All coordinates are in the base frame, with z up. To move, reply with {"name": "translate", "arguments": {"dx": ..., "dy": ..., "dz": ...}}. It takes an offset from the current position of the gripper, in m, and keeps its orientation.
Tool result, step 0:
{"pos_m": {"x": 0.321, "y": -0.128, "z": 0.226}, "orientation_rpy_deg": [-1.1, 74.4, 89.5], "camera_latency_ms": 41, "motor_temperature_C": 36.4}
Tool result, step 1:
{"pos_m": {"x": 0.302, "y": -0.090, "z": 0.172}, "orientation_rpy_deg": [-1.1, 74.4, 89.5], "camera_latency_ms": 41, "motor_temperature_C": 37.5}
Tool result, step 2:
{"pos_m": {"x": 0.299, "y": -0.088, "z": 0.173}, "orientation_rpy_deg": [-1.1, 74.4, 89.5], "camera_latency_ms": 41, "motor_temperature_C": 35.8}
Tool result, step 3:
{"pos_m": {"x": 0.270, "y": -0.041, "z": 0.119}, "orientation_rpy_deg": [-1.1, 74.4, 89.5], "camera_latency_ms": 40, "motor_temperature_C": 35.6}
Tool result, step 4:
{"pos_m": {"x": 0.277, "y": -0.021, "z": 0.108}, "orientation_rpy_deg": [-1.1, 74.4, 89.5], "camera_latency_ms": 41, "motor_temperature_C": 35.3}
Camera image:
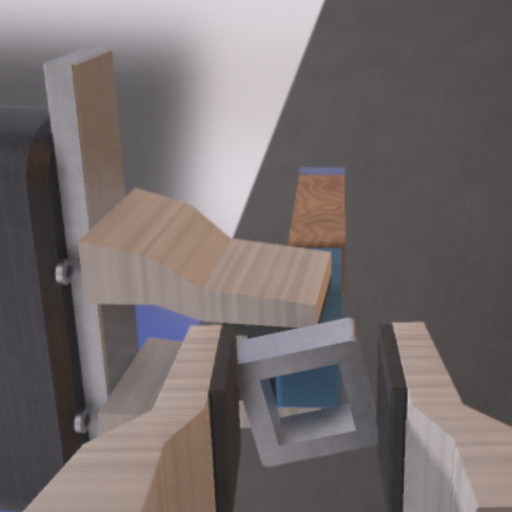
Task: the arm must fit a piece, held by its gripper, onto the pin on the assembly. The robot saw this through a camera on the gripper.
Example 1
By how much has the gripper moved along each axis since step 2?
{"x": -0.022, "y": 0.067, "z": -0.065}
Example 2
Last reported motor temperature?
35.3 C
